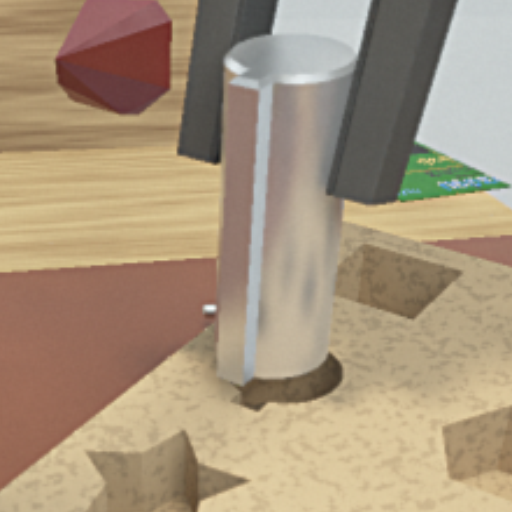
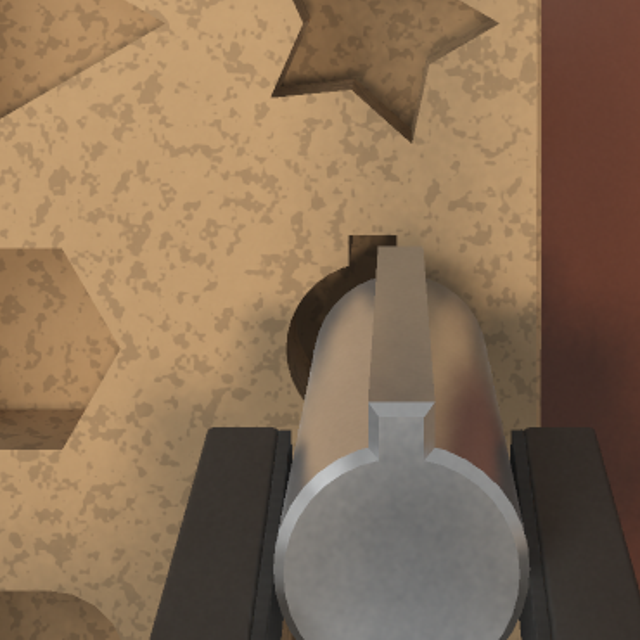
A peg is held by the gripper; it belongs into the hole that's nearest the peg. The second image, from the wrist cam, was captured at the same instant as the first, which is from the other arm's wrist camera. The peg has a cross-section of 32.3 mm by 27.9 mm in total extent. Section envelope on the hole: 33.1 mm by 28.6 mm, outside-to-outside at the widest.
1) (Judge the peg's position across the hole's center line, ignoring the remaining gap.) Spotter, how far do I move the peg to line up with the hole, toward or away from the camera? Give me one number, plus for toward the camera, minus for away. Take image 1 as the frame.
+2.5 mm

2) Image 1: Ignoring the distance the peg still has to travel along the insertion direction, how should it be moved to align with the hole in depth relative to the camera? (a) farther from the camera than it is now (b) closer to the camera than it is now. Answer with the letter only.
b

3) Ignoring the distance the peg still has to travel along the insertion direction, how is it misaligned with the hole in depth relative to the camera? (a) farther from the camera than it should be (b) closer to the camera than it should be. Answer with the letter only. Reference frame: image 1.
a

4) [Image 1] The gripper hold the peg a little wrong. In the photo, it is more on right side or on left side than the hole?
Left side
